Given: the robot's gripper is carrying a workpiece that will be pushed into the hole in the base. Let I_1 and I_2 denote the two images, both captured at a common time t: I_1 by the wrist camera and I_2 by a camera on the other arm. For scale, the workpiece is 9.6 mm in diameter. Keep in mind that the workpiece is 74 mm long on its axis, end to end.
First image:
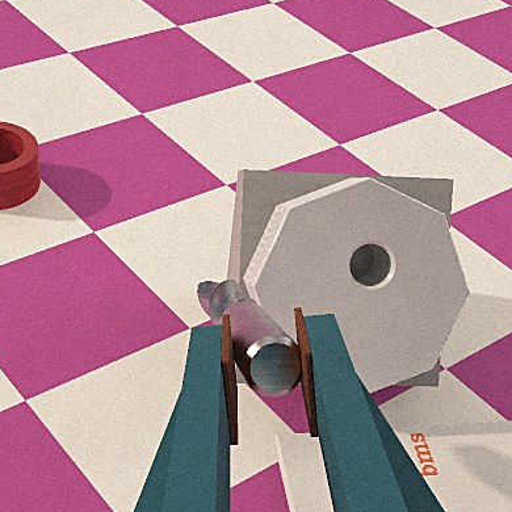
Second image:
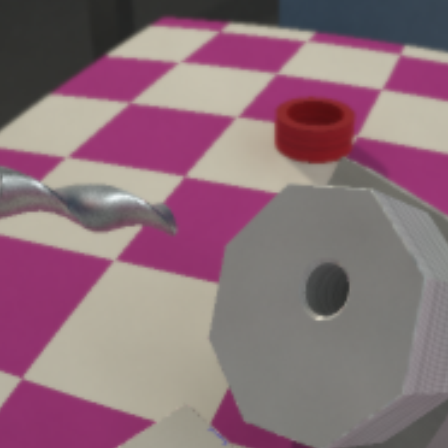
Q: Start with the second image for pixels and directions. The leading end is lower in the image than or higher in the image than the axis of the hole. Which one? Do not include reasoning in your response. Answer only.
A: Higher
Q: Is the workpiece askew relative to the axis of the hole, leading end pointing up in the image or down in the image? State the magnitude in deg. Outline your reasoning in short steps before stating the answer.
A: Leading end at [166, 219]
30 mm back along its center line: [44, 200]
If it were straight, that would be at [44, 190]
The difference has a component of 9.2 px down in the image
At about 5.45 px/mm, that's 9.2 / 5.45 = 1.7 mm
Its tail end leans asin(1.7 / 30) = 3° that way, so its leading end points up in the image
Final answer: Up, 3°
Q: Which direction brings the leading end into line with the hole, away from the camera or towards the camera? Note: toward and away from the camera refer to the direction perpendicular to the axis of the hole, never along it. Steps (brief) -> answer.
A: The second image: leading end at [166, 219], hole at [323, 288]
The first image: leading end at [217, 292], hole at [371, 265]
Let g be the gap along the axis, d the offset away from the second image's camera, and s the offset downward in the second image
s ≈ -6.8 mm
In the second image it looks 35.4 mm out along the axis: 0.6 g + 0.8 d + 0.04 s = 35.4
In the first image it looks -30.3 mm out along the axis: 0.25 g - 0.78 d + 0.58 s = -30.3
Solving: g = 10.1 mm, d = 37.0 mm
Final answer: Towards
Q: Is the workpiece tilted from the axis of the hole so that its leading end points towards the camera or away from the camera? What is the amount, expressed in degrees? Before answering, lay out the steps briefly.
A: If it were straight, the workpiece would be seen about 51° from end-on
It's seen about 50° from end-on
Its tail end leans 51 - 50 = 1° towards the camera, so its leading end points away from the camera
Final answer: Away, 1°
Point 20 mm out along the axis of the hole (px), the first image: [392, 272]
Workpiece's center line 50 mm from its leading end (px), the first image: [251, 336]
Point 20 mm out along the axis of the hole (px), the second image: [251, 275]
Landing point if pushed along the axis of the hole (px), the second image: [200, 227]
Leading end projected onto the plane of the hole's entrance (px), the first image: [214, 287]
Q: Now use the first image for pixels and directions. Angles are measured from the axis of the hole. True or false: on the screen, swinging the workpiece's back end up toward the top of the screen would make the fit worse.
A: False
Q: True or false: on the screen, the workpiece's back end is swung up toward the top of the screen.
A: False
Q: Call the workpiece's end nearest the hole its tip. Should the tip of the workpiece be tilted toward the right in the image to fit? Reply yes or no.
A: yes
